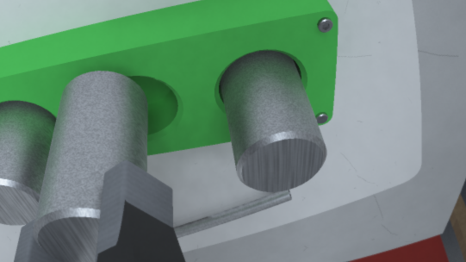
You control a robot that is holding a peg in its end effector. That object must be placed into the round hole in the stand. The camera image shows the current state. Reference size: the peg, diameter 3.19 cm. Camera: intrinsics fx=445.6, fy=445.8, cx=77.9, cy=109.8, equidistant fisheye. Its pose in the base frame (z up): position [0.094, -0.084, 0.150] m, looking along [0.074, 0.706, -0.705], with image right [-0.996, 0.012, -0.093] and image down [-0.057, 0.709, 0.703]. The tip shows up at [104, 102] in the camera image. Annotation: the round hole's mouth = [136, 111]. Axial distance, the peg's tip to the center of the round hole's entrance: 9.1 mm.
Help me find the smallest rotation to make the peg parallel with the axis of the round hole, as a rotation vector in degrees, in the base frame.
[-2, -1, 0]
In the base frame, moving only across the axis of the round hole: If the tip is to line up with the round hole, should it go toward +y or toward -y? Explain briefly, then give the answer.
Move to the right ≈ 12.4 mm, along [-1.00, -0.03, 0.00]
Move away from the viewer ≈ 13.2 mm, along [-0.03, 1.00, 0.00]
y: 12.4 × -0.03 + 13.2 × 1.0 = 12.8 mm
=> +y
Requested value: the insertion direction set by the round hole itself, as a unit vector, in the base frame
[0.00, 0.00, -1.00]
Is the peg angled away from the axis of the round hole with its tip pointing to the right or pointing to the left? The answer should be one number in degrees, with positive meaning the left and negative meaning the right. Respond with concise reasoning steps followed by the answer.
Tip at [104, 102]
50 mm back along its center line: [91, 216]
If it were straight, that would be at [95, 219]
The difference has a component of 3.5 px to the left
At about 3.4 px/mm, that's 3.5 / 3.4 = 1.0 mm
Its tail end leans asin(1.0 / 50) = 1° that way, so its tip points to the right
=> -1
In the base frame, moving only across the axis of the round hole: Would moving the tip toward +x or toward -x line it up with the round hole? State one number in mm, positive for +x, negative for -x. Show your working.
Move to the right ≈ 12.4 mm, along [-1.00, -0.03, 0.00]
Move away from the viewer ≈ 13.2 mm, along [-0.03, 1.00, 0.00]
x: 12.4 × -1.0 + 13.2 × -0.03 = -12.8 mm
=> -12.8
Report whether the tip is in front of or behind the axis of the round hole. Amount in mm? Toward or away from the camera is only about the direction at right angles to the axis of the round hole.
In front, 13.2 mm
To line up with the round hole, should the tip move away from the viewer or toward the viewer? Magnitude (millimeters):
Away, 13.2 mm
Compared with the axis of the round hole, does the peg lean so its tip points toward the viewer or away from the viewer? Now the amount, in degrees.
Away, 2 deg
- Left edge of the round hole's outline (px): [94, 110]
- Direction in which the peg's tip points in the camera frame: [0.11, -0.68, 0.72]
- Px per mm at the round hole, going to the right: 2.5
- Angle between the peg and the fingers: 0 deg
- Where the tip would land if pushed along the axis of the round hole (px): [105, 85]
